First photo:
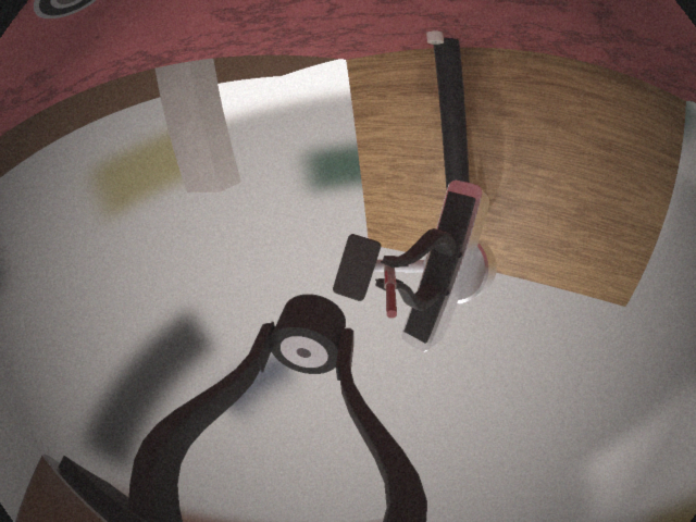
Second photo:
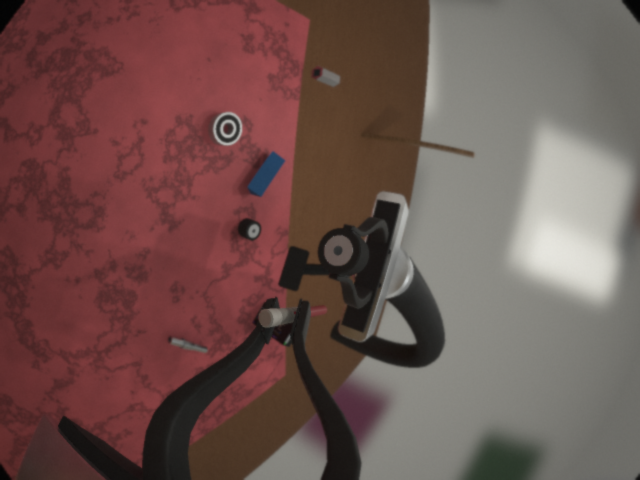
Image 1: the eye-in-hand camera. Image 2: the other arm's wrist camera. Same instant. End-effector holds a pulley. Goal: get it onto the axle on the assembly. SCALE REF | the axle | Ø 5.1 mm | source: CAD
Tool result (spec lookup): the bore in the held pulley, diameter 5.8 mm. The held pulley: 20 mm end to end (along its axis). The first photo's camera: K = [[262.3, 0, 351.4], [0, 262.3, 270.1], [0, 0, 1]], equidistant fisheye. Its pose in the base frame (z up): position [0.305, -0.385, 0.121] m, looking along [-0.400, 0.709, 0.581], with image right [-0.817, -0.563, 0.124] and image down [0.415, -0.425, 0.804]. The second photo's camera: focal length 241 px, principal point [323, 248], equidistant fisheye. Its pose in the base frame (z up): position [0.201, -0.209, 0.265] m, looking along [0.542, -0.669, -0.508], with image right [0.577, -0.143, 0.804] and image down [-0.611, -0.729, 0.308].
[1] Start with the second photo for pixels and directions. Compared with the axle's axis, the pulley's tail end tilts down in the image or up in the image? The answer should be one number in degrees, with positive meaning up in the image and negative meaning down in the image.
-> 0.8
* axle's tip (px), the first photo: [391, 314]
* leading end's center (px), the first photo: [314, 318]
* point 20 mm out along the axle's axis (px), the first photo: [393, 346]
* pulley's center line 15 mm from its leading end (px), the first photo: [306, 343]
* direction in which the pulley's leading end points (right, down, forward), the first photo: [0.10, -0.54, 0.84]
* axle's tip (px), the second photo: [322, 309]
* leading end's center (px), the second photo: [338, 250]
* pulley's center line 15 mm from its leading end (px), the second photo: [346, 253]
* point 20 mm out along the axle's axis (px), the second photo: [336, 307]
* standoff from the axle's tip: 11.1 mm
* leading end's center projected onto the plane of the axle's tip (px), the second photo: [330, 247]
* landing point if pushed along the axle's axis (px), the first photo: [319, 302]
